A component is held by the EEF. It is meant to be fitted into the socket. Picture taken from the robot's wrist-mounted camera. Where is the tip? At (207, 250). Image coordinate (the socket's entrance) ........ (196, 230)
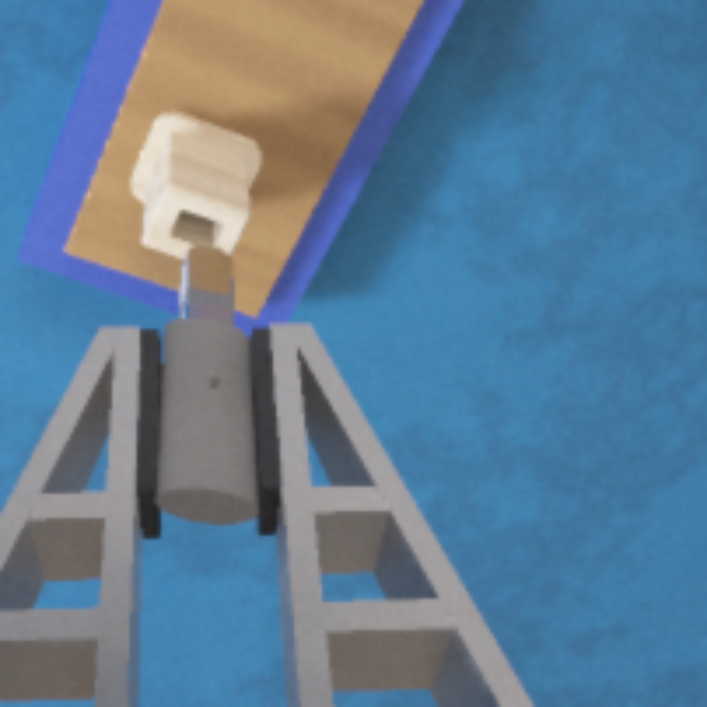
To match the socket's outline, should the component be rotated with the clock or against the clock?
with
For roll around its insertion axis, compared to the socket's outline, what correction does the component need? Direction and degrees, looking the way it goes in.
Clockwise 9°
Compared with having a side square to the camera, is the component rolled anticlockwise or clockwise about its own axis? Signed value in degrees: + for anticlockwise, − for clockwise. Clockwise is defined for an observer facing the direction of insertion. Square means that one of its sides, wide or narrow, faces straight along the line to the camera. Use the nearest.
-13
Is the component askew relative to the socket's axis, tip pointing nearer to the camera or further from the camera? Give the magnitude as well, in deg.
6 degrees nearer
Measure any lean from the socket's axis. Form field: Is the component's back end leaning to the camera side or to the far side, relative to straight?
The back end leans 6° to the far side.
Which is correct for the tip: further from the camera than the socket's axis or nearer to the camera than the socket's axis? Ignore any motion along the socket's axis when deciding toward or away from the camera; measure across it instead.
nearer
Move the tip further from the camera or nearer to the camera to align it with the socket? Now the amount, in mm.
3 mm further
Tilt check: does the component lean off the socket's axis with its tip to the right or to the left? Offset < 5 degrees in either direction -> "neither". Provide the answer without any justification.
neither
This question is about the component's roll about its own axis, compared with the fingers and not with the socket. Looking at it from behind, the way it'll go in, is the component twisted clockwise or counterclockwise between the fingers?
clockwise
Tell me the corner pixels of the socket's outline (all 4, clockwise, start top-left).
(180, 208), (225, 224), (212, 251), (167, 235)
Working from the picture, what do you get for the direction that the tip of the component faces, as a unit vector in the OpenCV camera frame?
[-0.02, -0.62, 0.78]
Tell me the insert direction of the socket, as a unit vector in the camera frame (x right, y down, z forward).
[-0.04, -0.53, 0.85]
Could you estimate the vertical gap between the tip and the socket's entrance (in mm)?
10
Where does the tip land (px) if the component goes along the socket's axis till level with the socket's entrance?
(205, 208)
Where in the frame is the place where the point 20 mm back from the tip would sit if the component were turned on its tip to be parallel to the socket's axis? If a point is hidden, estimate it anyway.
(210, 358)
